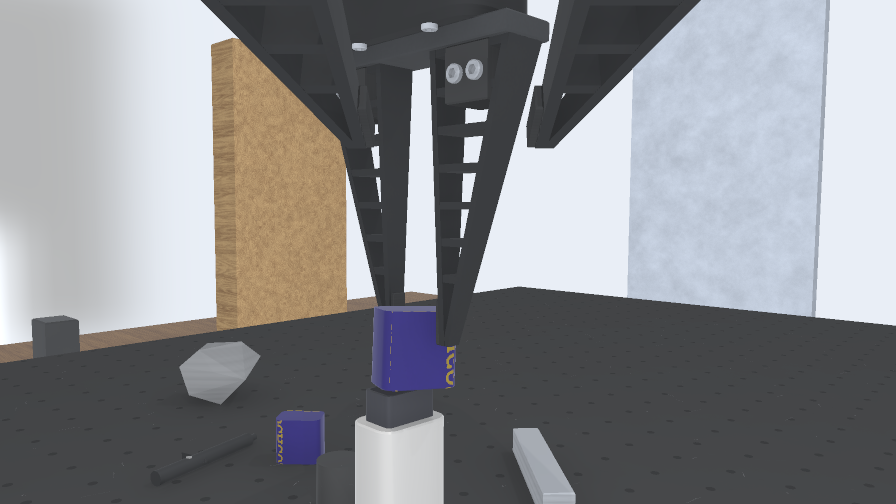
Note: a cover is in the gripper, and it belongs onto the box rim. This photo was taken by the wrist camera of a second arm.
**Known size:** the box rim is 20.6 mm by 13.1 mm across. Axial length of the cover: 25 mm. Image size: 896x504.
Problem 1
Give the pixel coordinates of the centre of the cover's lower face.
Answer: (412, 384)
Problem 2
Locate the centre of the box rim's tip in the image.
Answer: (400, 387)
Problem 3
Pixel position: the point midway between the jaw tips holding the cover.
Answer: (419, 338)
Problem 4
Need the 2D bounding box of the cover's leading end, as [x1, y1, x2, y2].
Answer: [368, 377, 458, 392]
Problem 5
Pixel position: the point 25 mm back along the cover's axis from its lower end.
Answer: (415, 309)
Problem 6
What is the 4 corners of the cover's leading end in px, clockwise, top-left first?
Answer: (368, 380), (437, 377), (458, 387), (385, 392)
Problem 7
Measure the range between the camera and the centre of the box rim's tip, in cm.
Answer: 22.6 cm
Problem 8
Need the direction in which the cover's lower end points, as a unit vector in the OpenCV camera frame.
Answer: [-0.04, 1.00, 0.01]
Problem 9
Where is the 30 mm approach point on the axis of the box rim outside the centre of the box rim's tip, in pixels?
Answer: (400, 298)
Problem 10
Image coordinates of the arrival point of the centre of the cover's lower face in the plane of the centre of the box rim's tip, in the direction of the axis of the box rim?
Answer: (412, 388)
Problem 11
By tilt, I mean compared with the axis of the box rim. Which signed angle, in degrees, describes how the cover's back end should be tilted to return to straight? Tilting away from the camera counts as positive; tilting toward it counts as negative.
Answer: -3.5°
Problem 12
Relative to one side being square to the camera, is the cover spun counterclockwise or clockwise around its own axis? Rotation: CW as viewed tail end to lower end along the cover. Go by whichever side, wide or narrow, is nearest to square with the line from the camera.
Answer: counterclockwise
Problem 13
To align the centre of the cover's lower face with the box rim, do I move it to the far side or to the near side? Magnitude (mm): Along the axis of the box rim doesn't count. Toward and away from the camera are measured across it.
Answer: far side, 1.5 mm
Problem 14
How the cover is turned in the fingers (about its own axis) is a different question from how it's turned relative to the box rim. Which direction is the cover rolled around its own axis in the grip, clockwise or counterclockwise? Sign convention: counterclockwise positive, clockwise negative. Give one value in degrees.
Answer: -20.7
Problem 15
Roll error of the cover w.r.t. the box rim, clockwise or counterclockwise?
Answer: clockwise
